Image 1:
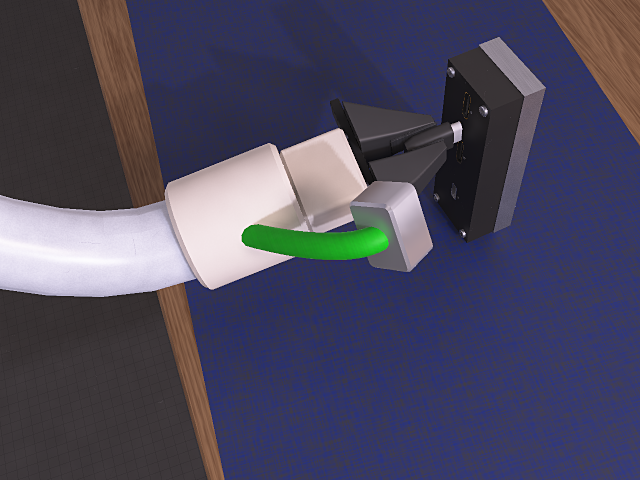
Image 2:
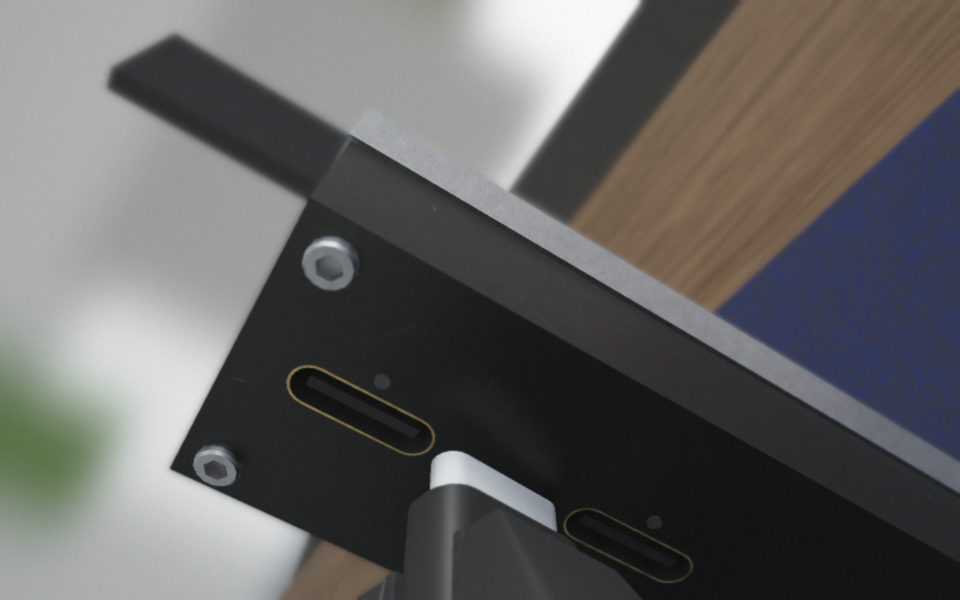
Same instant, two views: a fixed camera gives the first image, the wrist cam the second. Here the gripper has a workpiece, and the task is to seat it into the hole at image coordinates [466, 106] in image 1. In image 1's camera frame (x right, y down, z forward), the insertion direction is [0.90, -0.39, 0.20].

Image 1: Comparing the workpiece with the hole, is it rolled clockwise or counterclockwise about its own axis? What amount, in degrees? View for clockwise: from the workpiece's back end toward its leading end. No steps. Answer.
Clockwise, 12°
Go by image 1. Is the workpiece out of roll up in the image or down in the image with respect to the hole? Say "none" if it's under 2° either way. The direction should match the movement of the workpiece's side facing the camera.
Down
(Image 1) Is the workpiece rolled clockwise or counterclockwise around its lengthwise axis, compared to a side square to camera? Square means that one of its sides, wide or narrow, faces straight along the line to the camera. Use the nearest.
Counterclockwise
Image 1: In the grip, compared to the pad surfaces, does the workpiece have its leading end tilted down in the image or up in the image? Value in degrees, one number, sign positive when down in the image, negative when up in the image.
0
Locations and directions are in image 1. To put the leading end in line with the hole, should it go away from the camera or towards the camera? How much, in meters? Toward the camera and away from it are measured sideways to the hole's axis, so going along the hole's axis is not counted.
Towards, 0.0147 m
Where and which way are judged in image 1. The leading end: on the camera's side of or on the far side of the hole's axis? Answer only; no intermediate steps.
Far side
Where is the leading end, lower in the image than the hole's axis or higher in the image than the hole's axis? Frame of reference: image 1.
Lower
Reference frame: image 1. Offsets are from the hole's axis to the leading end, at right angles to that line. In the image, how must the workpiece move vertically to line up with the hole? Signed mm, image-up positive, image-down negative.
+12.2 mm
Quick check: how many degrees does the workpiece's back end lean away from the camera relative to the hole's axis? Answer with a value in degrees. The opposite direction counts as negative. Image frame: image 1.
12
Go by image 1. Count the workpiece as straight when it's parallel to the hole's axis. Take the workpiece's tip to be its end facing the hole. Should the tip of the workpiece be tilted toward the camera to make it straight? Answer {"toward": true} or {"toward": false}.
{"toward": false}
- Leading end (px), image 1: (460, 130)
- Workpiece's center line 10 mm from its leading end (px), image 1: (444, 136)
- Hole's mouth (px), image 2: (362, 411)
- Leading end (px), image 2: (495, 486)
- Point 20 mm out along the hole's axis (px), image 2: (322, 532)
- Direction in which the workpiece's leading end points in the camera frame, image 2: [-0.01, -0.64, 0.77]
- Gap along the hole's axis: 0.0028 m
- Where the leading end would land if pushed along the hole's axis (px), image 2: (495, 471)
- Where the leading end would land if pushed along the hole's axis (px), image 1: (464, 129)
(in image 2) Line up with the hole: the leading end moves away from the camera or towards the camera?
Towards
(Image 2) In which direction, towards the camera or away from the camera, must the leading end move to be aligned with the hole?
Towards
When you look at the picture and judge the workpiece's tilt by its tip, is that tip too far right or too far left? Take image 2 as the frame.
The tip is too far left.
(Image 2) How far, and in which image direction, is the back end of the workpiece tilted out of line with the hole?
6° to the right
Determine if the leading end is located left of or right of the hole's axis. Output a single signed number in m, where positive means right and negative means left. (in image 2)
0.0182
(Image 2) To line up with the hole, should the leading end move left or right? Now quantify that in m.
Left, 0.0182 m
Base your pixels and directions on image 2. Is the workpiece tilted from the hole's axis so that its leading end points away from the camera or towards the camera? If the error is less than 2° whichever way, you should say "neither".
Towards
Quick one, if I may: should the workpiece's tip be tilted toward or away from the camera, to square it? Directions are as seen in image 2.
Away
